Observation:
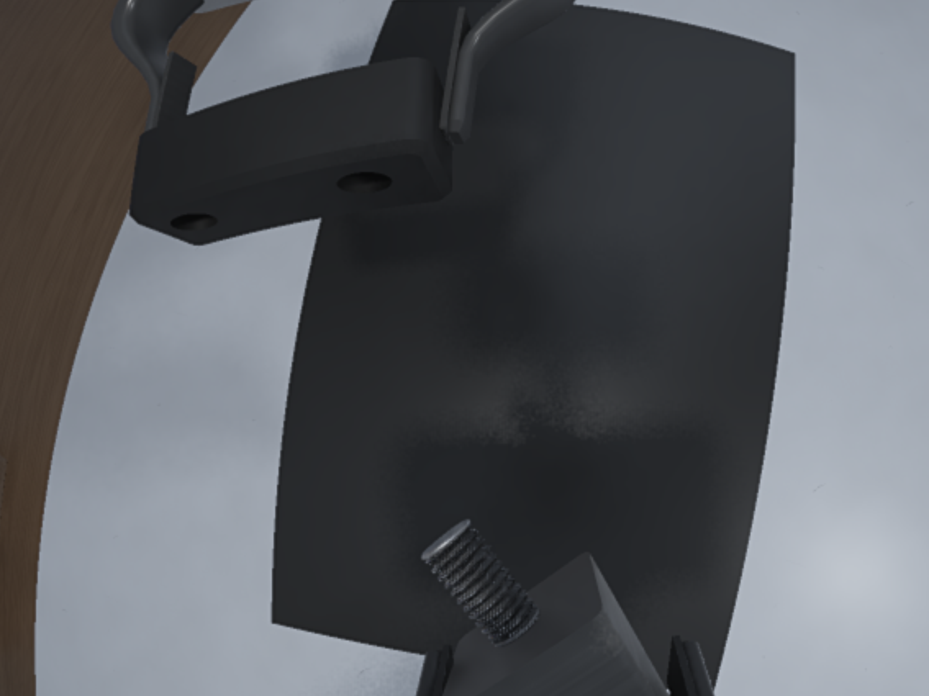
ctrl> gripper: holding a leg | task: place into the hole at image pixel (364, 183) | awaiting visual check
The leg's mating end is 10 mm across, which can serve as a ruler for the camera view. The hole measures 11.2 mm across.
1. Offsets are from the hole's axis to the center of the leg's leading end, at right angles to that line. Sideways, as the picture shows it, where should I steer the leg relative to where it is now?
Further left

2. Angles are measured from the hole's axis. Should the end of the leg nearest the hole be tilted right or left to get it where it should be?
right

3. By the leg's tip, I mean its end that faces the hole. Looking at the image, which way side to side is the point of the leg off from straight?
Left

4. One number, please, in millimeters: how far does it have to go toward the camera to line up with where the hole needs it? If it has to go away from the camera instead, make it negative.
-23.6 mm

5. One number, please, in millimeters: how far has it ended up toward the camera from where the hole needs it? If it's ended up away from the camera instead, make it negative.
+23.6 mm

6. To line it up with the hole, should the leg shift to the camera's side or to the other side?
the other side
